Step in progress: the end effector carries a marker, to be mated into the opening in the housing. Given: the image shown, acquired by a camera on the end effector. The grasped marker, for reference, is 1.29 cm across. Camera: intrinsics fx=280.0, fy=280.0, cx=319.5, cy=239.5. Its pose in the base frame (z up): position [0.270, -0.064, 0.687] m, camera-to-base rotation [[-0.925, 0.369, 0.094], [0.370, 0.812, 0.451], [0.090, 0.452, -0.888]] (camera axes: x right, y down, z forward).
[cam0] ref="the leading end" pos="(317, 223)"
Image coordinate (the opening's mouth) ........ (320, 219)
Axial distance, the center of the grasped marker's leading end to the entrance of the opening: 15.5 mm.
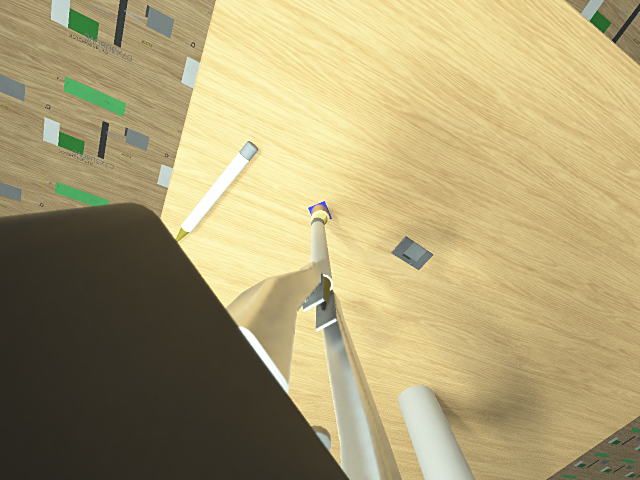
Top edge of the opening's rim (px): (320, 212)
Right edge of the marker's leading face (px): (323, 223)
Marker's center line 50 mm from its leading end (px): (318, 241)
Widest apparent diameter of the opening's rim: 14 px
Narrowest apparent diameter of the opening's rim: 14 px
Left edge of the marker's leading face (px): (312, 223)
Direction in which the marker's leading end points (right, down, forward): [-0.03, -0.35, 0.94]
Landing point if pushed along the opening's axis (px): (317, 219)
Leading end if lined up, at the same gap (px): (320, 223)
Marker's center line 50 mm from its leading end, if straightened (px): (318, 239)
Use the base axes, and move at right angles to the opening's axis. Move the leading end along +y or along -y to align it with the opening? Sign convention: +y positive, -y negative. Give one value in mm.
1.0
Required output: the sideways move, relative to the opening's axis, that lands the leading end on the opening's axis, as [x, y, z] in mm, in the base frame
[-3.0, 1.0, 0.2]
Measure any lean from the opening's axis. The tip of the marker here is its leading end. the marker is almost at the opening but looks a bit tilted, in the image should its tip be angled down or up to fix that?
its tip should be angled down.
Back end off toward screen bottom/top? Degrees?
Toward screen bottom, 3°
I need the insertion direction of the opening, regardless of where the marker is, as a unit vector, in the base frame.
[0.00, 0.17, -0.99]
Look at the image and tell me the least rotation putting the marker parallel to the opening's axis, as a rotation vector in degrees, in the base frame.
[2, -1, 0]
